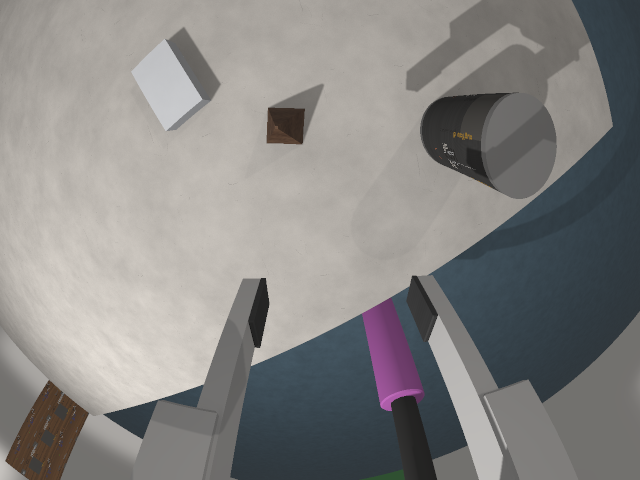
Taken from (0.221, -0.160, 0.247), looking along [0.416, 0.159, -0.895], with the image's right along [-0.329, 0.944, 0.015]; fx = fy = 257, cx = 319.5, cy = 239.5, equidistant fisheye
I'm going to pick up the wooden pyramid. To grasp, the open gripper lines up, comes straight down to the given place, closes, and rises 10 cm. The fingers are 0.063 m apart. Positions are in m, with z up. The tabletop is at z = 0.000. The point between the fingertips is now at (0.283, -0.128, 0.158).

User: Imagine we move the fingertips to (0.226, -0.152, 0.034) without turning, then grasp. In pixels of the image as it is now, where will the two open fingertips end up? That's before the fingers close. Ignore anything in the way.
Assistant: (283, 130) and (361, 130)

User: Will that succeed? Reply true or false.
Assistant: false

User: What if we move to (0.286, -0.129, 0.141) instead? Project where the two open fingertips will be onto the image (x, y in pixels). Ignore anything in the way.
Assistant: (268, 273) and (393, 272)

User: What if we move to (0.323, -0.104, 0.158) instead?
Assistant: (295, 355) and (407, 350)
